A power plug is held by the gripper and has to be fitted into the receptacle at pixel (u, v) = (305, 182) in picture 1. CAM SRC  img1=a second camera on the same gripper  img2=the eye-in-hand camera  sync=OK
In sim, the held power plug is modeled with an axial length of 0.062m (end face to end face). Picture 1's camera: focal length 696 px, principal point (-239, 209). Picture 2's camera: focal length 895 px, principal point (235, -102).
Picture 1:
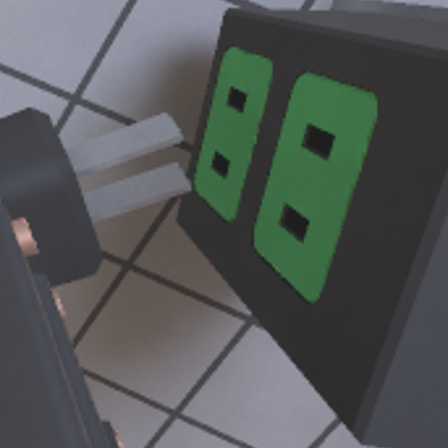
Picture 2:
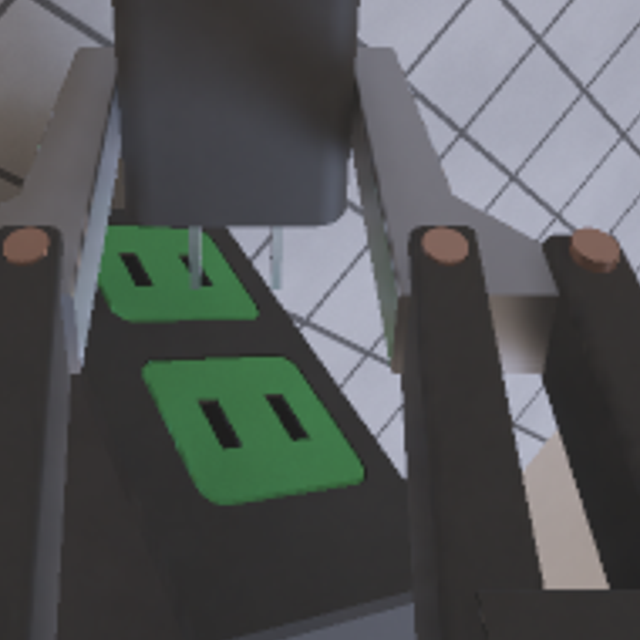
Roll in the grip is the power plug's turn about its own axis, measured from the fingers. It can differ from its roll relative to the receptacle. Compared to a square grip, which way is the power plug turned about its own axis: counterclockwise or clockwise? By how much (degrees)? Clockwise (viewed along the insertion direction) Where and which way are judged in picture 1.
0 deg
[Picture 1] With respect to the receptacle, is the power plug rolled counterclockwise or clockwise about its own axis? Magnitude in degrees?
clockwise, 28 deg
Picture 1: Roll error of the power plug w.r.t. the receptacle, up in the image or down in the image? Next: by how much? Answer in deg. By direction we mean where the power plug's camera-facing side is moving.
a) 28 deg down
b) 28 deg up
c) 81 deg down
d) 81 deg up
a
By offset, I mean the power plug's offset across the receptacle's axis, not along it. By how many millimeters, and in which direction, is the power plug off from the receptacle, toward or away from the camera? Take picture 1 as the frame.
15.5 mm away from the camera
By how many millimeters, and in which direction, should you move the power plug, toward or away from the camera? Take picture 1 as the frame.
15.5 mm toward the camera
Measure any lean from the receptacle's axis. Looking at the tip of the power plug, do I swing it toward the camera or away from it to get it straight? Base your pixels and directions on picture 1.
Away
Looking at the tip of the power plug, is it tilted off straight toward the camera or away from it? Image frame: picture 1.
Toward
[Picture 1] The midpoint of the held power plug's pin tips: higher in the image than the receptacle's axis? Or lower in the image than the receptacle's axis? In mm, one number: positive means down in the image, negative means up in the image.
-3.6
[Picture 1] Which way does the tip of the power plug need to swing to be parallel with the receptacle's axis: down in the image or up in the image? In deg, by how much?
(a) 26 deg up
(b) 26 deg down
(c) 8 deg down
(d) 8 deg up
b
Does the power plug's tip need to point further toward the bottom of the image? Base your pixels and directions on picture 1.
Yes
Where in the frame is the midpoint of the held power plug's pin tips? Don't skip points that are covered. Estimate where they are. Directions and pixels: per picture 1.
(181, 151)
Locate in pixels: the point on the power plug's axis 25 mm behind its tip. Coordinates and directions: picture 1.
(35, 201)
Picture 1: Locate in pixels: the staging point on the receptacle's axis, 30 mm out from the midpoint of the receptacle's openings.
(87, 166)
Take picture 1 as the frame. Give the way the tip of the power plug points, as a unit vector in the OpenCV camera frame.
[0.87, -0.35, -0.35]
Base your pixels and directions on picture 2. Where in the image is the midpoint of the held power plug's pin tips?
(235, 274)
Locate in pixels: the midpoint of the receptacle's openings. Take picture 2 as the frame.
(254, 419)
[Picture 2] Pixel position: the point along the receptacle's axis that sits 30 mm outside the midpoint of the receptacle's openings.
(339, 248)
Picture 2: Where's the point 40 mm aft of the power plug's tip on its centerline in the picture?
(235, 65)
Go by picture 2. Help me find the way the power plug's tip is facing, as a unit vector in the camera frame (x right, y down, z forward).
[0.00, 0.91, 0.41]
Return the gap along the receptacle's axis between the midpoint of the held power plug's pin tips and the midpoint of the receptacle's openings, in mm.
12.4 mm
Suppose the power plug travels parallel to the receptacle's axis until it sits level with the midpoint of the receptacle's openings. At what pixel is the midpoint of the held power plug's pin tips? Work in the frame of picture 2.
(205, 338)
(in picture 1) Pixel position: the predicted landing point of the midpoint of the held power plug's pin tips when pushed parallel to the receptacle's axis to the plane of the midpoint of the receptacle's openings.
(262, 156)
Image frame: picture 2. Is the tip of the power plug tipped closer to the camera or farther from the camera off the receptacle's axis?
farther
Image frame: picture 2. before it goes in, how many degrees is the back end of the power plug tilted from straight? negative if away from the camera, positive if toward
+21°
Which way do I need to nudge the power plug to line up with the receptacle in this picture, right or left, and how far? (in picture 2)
Right, 11.9 mm
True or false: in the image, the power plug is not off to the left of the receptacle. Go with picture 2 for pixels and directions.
False
